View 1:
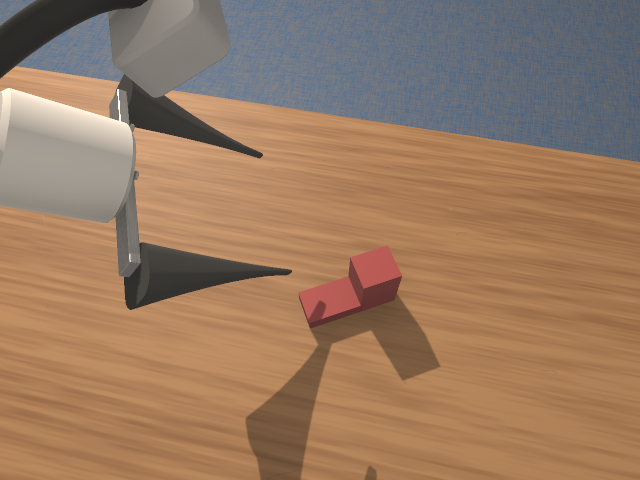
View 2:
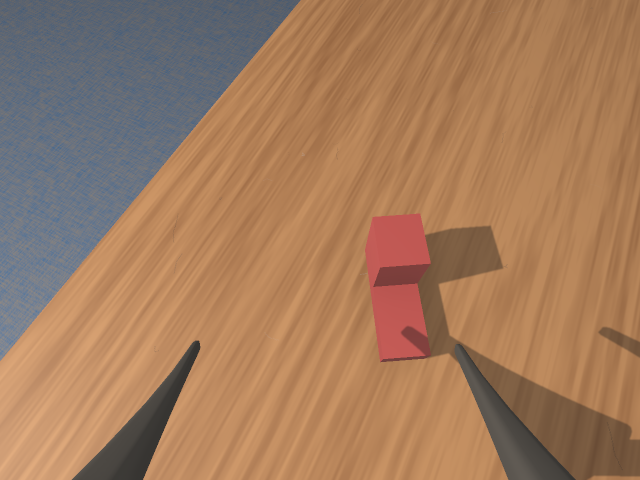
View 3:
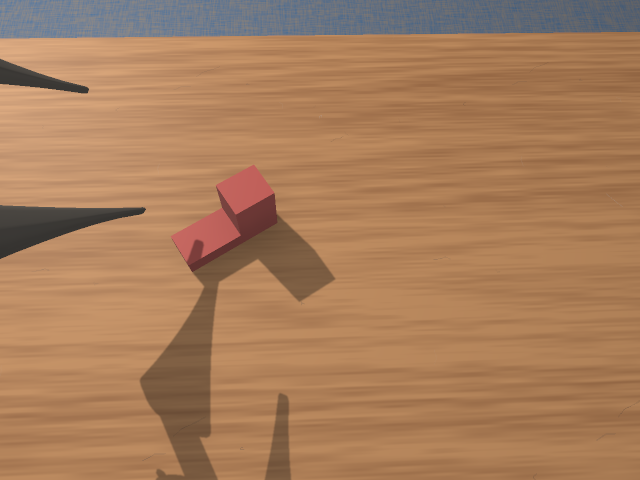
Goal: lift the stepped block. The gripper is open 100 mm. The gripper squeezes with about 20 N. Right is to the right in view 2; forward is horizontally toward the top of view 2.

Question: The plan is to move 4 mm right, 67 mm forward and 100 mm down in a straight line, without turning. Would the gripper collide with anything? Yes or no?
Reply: Yes
